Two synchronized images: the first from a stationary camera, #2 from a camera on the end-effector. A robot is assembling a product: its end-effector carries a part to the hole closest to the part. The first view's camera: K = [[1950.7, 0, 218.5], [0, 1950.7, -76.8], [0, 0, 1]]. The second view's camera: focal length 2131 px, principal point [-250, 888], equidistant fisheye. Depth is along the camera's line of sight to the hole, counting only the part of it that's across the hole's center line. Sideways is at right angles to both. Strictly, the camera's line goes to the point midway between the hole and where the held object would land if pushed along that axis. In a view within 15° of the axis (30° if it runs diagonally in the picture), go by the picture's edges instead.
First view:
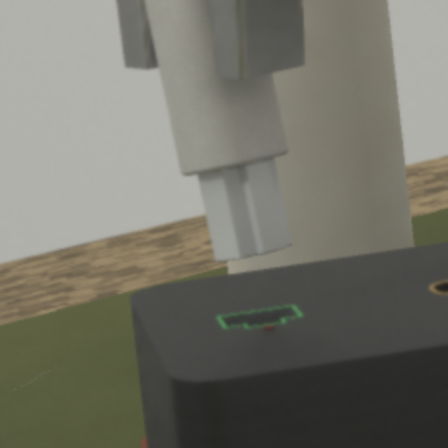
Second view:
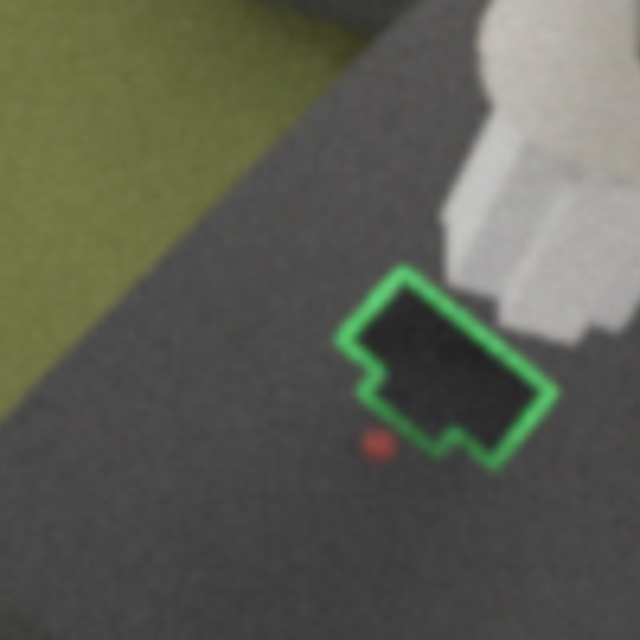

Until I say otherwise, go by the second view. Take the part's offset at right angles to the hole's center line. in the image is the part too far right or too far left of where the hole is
too far right

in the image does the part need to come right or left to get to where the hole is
left

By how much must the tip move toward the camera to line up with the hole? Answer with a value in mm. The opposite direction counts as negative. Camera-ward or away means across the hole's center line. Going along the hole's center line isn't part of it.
2.8

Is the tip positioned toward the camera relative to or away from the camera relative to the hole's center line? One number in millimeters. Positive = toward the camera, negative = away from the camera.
-2.8

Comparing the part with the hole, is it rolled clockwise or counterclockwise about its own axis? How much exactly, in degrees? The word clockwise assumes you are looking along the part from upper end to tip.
31 degrees counterclockwise

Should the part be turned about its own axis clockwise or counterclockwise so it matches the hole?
Clockwise

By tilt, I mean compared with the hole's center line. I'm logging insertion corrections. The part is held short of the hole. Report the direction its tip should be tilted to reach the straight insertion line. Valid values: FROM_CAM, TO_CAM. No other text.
FROM_CAM

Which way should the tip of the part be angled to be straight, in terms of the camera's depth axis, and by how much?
Away from the camera, 9°
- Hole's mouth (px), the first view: [259, 316]
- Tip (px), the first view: [254, 253]
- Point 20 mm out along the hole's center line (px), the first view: [245, 197]
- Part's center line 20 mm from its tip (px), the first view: [229, 136]
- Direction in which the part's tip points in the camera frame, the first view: [0.21, 0.97, -0.10]
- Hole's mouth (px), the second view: [447, 366]
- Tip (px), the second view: [531, 271]
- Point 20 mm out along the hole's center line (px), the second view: [558, 202]
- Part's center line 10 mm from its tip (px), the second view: [591, 164]
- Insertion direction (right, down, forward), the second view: [-0.04, 0.27, 0.96]
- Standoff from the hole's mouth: 9.9 mm
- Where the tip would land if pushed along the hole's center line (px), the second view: [478, 348]
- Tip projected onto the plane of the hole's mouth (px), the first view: [261, 312]

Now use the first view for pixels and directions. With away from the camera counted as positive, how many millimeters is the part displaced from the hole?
2.9 mm

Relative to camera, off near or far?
Far
